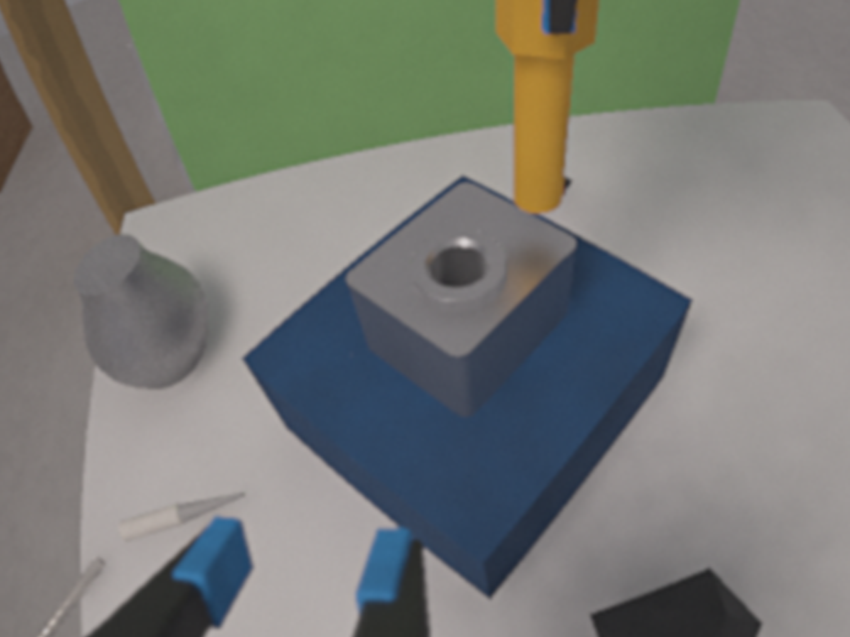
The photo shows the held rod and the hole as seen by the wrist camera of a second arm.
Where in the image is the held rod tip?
[538, 197]

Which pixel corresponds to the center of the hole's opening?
[458, 262]

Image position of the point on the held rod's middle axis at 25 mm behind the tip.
[540, 151]

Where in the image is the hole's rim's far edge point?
[458, 242]

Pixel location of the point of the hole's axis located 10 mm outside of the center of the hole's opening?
[456, 246]

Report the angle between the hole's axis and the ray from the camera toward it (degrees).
43°

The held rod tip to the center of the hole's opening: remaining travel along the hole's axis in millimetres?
12 mm

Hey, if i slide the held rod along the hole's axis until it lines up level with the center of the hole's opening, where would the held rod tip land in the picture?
[537, 217]

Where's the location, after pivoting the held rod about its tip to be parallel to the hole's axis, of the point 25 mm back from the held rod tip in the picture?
[540, 151]

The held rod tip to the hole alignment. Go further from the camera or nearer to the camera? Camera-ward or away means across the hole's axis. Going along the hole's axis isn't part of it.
nearer

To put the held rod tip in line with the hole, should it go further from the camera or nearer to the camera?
nearer

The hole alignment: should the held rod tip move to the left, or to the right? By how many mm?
left, 35 mm

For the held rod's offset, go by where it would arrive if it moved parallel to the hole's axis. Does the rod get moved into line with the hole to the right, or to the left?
left
